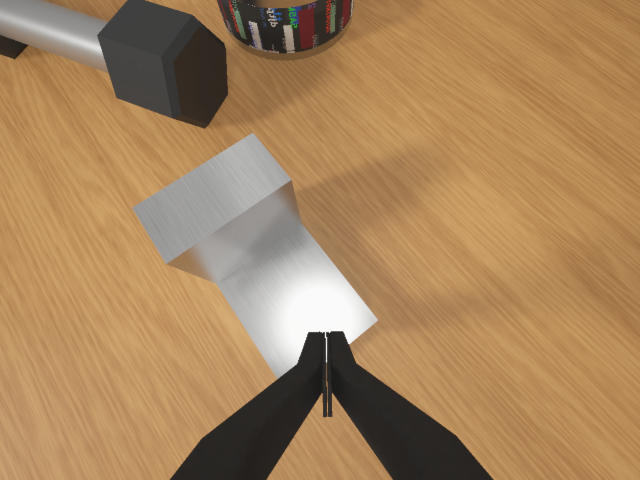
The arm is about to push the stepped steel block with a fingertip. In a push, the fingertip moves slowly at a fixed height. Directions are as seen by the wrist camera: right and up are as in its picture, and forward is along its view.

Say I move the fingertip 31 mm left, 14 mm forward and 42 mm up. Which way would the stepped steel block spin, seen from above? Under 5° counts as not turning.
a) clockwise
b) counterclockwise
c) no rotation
c
